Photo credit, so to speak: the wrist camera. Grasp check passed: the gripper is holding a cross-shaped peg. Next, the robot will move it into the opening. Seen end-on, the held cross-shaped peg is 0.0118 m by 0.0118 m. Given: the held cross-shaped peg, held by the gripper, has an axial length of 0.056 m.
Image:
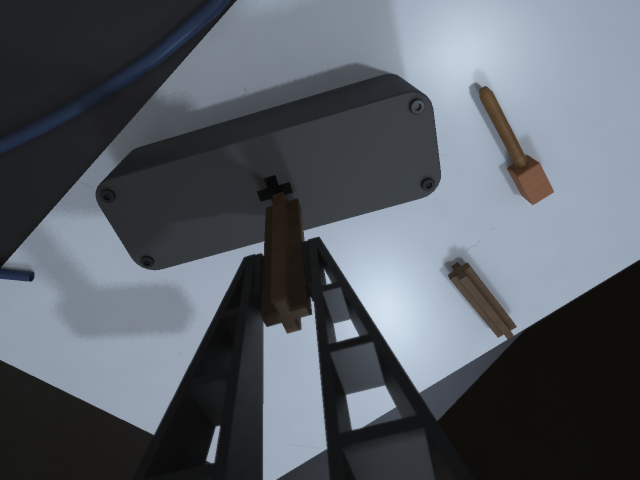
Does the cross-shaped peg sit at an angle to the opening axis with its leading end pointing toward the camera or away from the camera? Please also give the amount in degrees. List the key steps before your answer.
Leading end at [283, 206]
50 mm back along its center line: [286, 301]
If it were straight, that would be at [283, 295]
The difference has a component of 6.2 px away from the camera
At about 3.12 px/mm, that's 6.2 / 3.12 = 2.0 mm
Its back end leans asin(2.0 / 50) = 2° that way, so its leading end points toward the camera
Final answer: Toward, 2°

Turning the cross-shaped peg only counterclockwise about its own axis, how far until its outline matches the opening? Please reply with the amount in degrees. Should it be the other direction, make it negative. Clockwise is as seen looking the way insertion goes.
-1

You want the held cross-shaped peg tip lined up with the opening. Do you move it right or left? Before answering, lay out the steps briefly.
Leading end at [283, 206], opening at [274, 192]
Gap along the axis ≈ 3.8 mm
Pushed straight in, it lands at [283, 201]
Its miss has a component of 8.8 px right
Scale that way ≈ 2.79 px/mm
Offset = 8.8 / 2.79 = 3.2 mm
Final answer: Left

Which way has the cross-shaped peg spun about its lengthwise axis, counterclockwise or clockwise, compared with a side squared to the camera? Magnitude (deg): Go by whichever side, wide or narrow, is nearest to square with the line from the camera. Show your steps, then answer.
Across its leading end, its midline runs from [269, 210] to [297, 202]
Square to the camera, that would run from [268, 207] to [298, 206]
So it's rolled about 17° counterclockwise
Final answer: Counterclockwise, 17°

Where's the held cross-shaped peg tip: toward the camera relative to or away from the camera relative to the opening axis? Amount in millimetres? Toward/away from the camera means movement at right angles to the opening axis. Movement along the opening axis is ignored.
Away, 3.8 mm

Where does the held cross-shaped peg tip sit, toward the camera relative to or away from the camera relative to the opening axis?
Away

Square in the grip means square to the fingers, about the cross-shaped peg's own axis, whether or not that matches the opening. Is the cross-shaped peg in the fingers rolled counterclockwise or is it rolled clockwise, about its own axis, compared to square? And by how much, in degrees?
Counterclockwise, 1°
